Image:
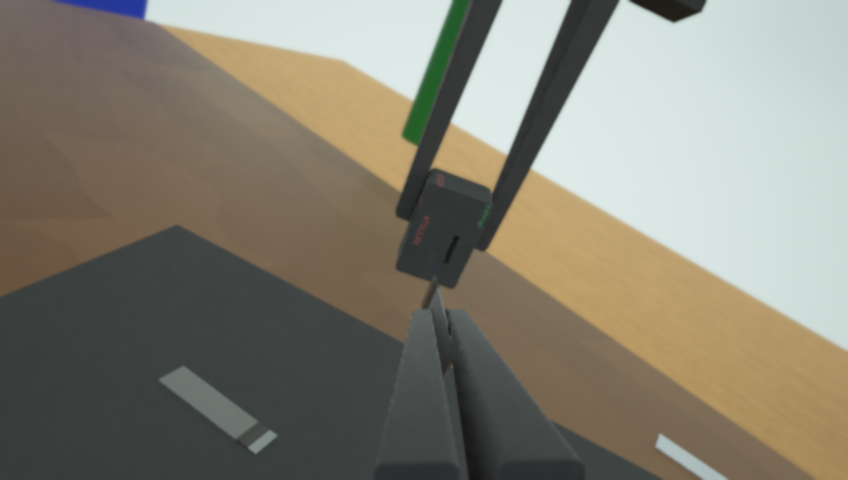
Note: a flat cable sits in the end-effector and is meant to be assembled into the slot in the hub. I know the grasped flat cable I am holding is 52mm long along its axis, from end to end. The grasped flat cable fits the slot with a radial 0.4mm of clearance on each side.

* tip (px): [428, 290]
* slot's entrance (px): [450, 250]
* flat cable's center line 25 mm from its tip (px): [436, 324]
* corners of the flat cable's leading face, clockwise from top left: [433, 275], [436, 276], [423, 305], [420, 304]
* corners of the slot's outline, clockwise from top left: [454, 235], [459, 237], [446, 265], [442, 263]
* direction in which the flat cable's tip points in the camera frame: [-0.09, -0.37, 0.92]
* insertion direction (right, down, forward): [0.05, -0.48, 0.88]
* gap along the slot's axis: 21.2 mm
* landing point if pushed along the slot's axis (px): [430, 261]
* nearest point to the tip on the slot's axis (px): [450, 279]

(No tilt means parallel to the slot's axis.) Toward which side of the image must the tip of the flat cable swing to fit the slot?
Right

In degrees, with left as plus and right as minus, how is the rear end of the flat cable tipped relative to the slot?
-8°

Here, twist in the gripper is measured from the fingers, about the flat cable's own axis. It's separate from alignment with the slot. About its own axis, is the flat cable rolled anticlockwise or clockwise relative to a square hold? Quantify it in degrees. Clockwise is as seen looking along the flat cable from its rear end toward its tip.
clockwise, 22°

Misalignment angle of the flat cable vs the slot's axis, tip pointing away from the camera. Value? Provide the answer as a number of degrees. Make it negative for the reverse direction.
+7

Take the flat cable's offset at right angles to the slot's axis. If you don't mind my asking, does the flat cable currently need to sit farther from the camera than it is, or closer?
closer

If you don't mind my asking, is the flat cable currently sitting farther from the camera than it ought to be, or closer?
farther

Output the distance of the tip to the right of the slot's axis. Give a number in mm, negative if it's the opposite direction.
-7.8

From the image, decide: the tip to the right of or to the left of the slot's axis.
left

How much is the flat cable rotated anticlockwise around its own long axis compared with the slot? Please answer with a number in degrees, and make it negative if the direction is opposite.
-1
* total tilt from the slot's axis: 10°
